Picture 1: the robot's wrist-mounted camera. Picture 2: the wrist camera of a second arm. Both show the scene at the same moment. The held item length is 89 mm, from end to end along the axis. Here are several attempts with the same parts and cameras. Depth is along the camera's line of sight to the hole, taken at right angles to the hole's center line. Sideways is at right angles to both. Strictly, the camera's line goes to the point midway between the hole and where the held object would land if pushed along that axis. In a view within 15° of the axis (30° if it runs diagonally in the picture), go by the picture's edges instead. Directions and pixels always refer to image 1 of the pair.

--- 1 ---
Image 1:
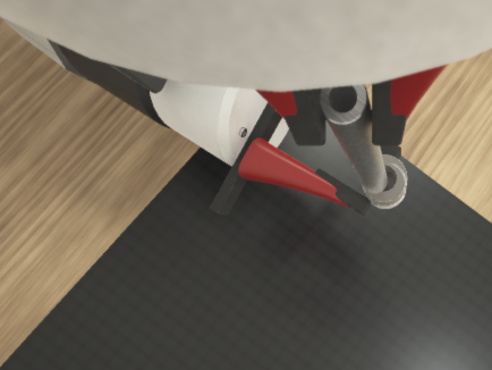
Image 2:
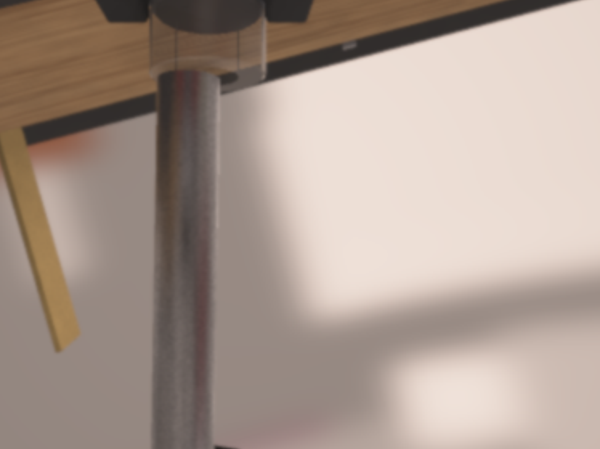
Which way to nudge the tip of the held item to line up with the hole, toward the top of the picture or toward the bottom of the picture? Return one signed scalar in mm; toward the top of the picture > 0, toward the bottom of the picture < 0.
1.5
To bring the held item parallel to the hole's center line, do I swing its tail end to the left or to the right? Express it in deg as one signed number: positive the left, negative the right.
-1
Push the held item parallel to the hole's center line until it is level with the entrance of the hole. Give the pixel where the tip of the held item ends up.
(375, 181)

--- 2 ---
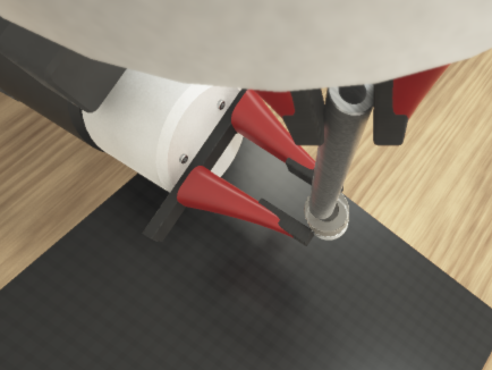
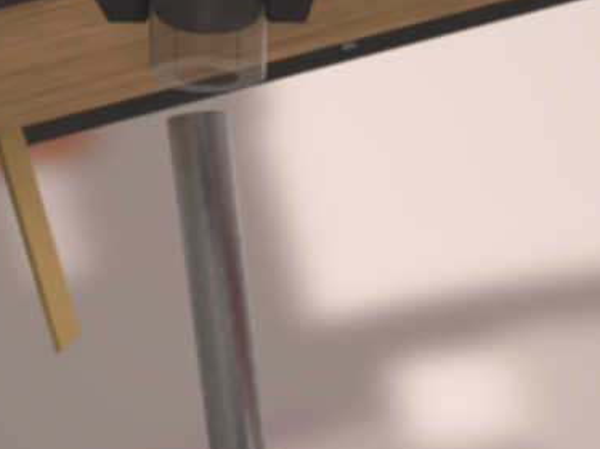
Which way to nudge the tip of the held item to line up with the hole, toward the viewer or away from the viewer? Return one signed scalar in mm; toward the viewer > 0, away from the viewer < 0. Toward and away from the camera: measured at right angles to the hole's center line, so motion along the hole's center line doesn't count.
-0.4
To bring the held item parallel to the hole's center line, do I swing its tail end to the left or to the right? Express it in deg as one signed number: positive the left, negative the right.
8
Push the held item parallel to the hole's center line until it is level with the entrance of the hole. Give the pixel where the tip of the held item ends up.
(322, 211)

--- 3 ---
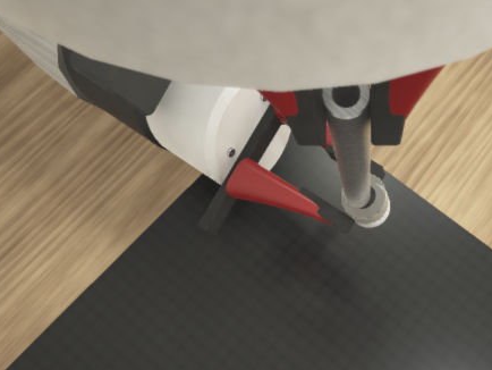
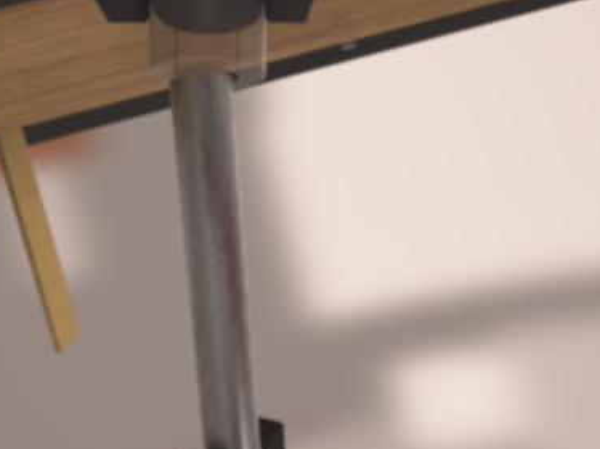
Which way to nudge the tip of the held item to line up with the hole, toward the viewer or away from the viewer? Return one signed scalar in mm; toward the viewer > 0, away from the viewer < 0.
1.3
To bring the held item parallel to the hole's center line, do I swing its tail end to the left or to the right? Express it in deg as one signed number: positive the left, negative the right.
7
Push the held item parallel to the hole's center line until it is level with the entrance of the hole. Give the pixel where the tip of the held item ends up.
(357, 196)

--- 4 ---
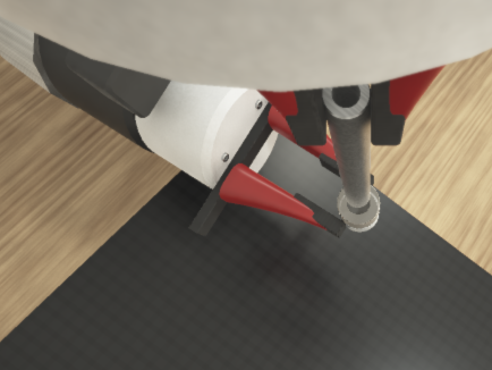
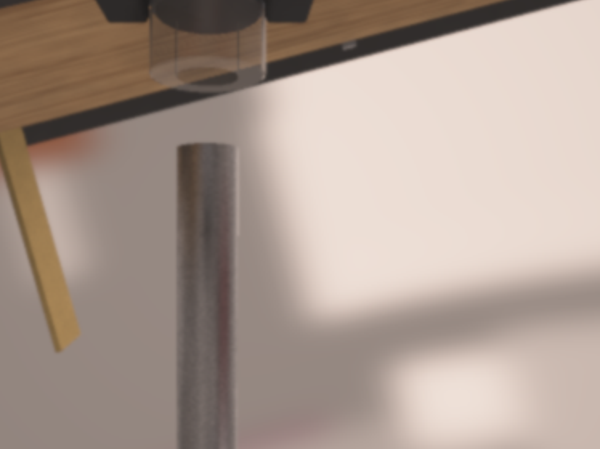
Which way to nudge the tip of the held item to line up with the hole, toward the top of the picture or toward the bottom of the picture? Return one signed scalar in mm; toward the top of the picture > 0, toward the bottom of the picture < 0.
0.0
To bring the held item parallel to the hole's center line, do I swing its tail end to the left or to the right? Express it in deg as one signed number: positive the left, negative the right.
0
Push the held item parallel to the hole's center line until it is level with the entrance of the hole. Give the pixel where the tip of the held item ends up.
(358, 202)

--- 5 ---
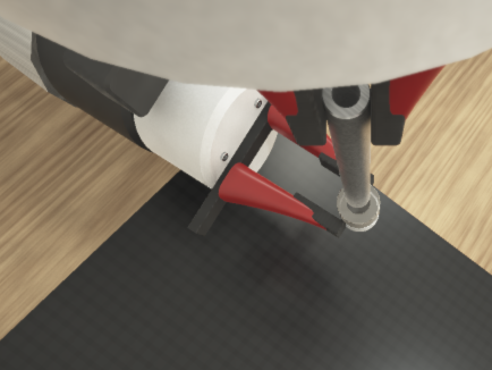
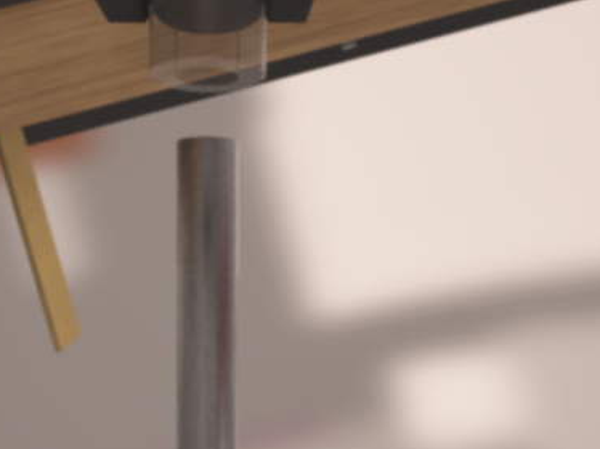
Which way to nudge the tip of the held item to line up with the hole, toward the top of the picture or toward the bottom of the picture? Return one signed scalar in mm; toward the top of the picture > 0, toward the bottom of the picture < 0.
0.0
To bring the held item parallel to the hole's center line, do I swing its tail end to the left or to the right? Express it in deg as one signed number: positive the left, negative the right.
0
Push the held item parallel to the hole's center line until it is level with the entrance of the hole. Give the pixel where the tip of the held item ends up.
(358, 202)
